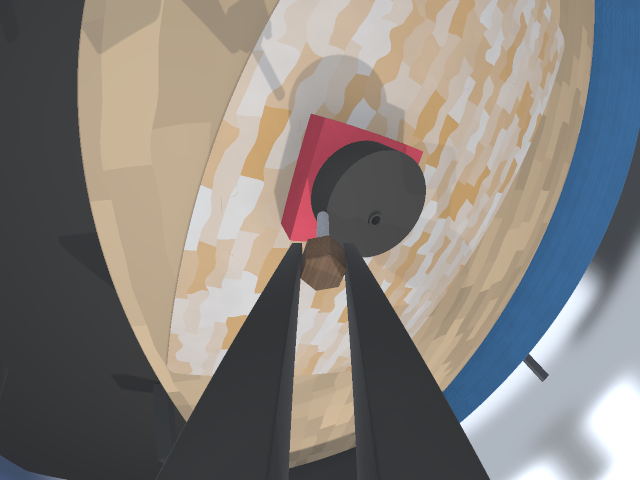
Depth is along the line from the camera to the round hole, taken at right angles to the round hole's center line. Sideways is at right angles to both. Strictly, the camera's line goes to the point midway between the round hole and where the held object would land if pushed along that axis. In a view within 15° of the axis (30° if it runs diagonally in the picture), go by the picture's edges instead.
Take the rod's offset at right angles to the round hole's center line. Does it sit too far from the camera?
No.

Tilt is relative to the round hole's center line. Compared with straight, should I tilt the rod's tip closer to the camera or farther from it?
Closer to the camera.

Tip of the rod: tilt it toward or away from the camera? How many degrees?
Toward, 16°

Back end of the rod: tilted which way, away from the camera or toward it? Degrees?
Toward the camera, 16°

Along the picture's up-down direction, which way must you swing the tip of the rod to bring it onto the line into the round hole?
Downward

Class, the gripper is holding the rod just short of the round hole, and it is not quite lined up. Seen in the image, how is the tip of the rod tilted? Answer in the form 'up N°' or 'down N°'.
up 15°
